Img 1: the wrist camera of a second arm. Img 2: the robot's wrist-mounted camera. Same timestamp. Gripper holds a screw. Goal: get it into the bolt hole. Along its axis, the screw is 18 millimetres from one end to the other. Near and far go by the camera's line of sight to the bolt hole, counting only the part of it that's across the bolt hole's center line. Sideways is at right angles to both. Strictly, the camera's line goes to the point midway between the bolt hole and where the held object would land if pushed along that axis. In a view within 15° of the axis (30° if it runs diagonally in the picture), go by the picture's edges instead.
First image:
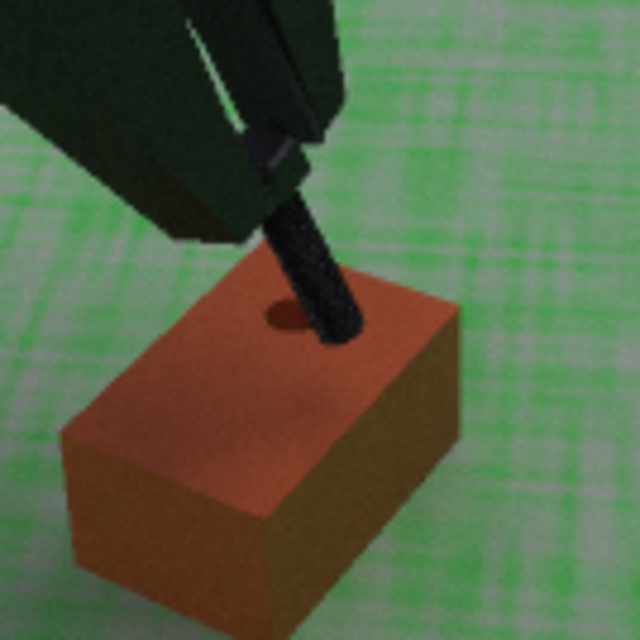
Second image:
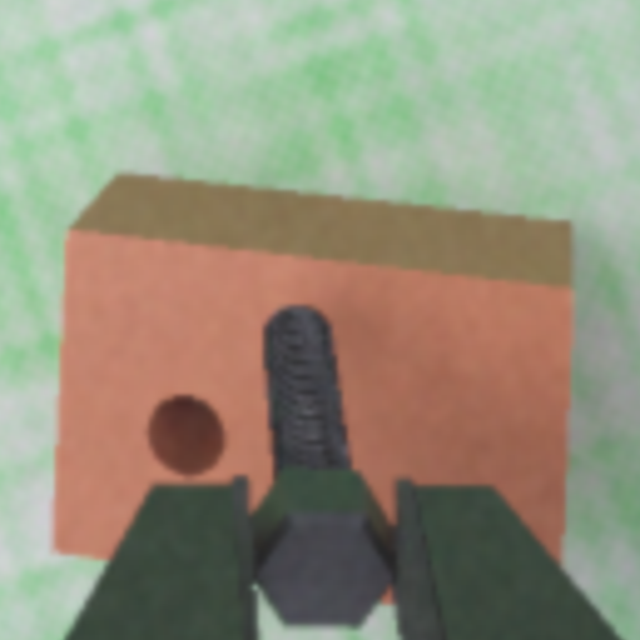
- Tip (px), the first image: x=341, y=329
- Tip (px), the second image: x=297, y=333
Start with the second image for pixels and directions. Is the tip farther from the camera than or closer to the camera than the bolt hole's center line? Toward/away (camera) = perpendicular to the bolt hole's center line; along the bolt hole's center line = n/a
Closer
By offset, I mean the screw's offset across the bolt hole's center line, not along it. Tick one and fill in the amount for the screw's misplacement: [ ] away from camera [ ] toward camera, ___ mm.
Toward camera, 10.9 mm
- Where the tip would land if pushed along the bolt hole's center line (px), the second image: x=312, y=295
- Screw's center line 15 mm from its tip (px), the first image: x=265, y=182
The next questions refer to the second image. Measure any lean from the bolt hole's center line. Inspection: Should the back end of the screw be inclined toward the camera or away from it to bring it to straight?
The back end should be inclined 11° toward the camera.
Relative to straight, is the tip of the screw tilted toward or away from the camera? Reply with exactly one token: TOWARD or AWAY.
TOWARD
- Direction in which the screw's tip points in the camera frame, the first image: [0.44, 0.77, 0.46]
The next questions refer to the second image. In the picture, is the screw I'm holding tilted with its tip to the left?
Yes
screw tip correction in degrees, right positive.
17
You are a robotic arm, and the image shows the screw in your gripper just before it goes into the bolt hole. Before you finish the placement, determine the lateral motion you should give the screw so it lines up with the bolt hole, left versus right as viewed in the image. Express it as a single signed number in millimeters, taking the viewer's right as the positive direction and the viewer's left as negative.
-3.3 mm
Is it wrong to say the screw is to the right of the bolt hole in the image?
No
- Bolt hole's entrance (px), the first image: x=293, y=314
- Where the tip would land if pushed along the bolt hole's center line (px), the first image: x=344, y=397
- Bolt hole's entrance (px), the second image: x=186, y=435
